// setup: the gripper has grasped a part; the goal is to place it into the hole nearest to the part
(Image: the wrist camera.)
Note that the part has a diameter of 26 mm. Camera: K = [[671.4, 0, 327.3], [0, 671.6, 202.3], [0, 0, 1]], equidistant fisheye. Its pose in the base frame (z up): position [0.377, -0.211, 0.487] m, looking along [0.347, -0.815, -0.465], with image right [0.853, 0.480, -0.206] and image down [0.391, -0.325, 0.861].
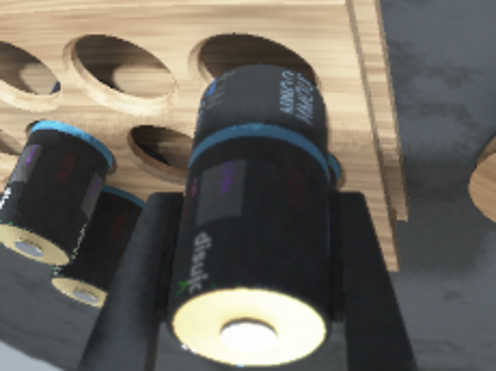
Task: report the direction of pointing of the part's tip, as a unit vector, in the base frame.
[-0.09, -0.29, -0.95]
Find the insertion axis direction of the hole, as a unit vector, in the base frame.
[0.00, 0.00, -1.00]
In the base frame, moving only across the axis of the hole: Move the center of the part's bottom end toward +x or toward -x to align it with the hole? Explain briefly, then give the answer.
Move to the right ≈ -3.9 mm, along [0.97, 0.23, 0.00]
Move further from the camera ≈ 2.1 mm, along [0.23, -0.97, 0.00]
x: -3.9 × 0.97 + 2.1 × 0.23 = -3.3 mm
Answer: -x
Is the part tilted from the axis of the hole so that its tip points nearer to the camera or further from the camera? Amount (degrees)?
Further, 15°
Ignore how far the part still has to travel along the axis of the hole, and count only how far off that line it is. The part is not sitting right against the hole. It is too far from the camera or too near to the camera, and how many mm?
Too near to the camera, by 2.1 mm.
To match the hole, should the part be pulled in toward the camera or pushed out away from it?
Pushed out
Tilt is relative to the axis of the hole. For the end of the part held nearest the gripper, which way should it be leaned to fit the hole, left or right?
left
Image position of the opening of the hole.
(253, 81)
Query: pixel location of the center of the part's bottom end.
(262, 113)
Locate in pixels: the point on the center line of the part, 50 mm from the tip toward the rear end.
(248, 331)
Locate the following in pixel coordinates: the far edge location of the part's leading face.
(250, 156)
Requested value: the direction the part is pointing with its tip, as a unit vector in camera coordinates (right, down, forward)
[-0.02, -0.76, 0.65]
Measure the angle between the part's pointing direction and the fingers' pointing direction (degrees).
0°
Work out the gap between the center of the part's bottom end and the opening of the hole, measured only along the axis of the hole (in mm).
8.5 mm
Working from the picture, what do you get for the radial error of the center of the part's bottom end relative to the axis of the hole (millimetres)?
4.4 mm
